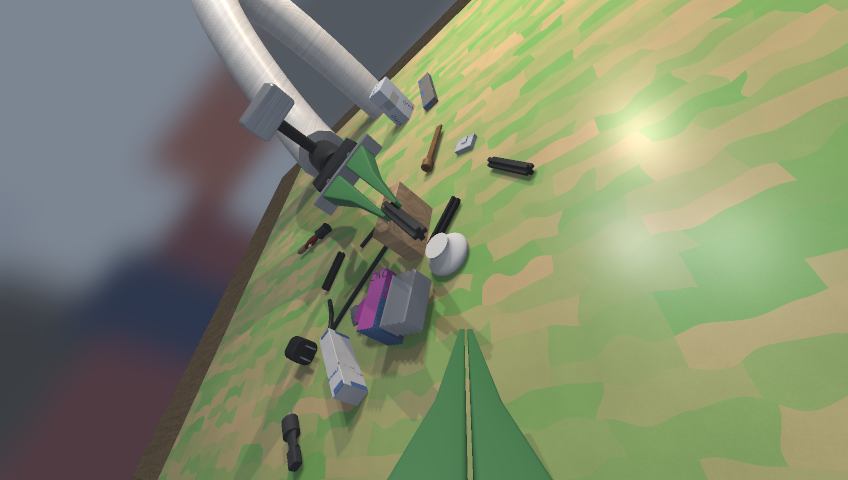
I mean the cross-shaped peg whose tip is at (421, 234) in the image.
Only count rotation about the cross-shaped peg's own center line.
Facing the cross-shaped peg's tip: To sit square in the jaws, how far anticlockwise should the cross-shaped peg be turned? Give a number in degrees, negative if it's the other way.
20
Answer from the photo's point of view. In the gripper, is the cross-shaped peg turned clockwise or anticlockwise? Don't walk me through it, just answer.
clockwise
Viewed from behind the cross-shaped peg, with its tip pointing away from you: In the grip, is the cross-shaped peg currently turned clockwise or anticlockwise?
anticlockwise
